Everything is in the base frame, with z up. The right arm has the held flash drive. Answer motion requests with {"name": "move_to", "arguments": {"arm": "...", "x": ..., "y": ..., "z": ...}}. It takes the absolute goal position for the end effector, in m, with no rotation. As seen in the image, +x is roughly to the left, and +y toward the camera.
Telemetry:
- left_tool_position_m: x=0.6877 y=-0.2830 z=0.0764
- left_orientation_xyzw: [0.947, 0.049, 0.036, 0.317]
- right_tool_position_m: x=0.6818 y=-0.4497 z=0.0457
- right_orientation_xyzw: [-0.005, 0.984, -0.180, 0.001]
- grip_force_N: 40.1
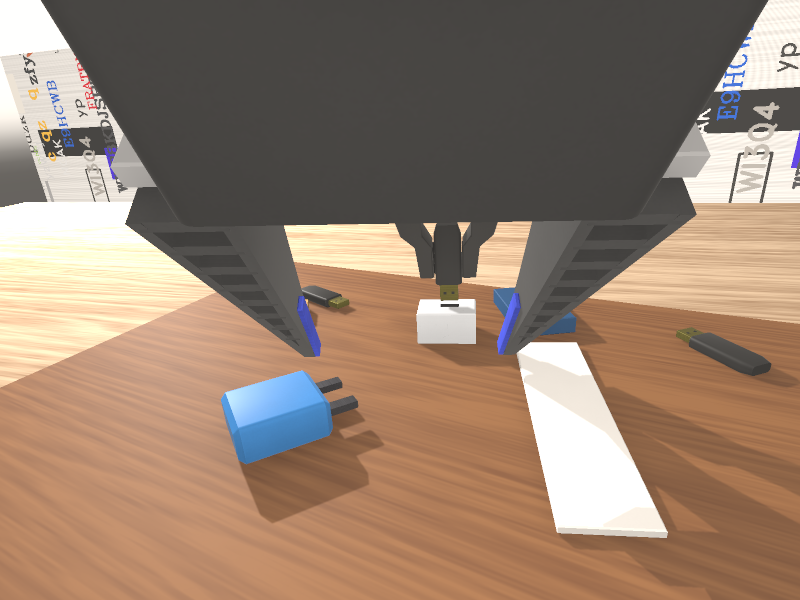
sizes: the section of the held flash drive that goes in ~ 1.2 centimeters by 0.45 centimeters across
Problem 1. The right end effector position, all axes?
x=0.6818 y=-0.4497 z=0.0457
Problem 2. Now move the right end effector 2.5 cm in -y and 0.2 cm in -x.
{"name": "move_to", "arguments": {"arm": "right", "x": 0.6798, "y": -0.4747, "z": 0.0457}}
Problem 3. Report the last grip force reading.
40.1 N
